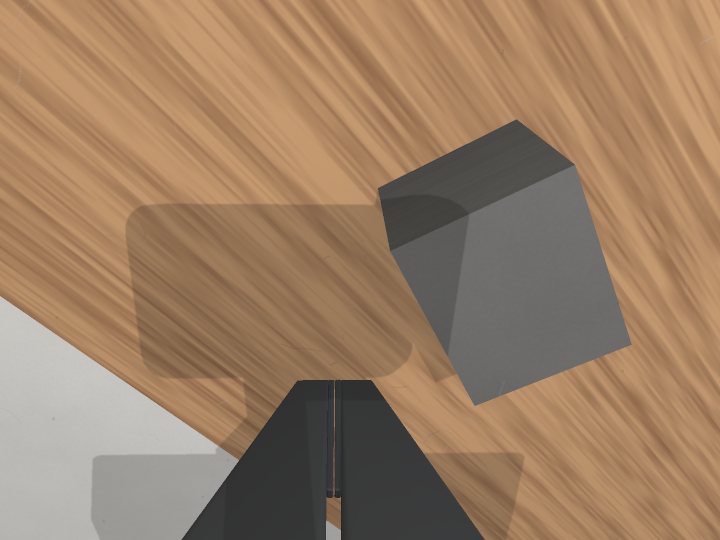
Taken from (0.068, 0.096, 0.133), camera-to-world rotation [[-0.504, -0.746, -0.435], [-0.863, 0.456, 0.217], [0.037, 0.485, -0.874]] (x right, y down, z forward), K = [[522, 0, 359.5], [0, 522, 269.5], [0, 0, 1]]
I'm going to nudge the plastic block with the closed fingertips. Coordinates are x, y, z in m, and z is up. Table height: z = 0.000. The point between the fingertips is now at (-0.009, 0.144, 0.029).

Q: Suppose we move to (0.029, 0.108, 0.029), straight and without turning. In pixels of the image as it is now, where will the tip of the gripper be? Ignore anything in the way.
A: (383, 196)

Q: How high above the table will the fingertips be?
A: 0.029 m

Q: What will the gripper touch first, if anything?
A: The plastic block

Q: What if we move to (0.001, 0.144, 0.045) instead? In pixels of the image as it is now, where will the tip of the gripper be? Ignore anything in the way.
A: (309, 400)

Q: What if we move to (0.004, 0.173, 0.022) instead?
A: (218, 377)

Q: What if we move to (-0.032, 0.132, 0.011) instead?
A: (407, 376)

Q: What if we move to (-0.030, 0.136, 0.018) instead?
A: (395, 393)

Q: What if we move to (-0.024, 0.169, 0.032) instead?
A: (286, 462)
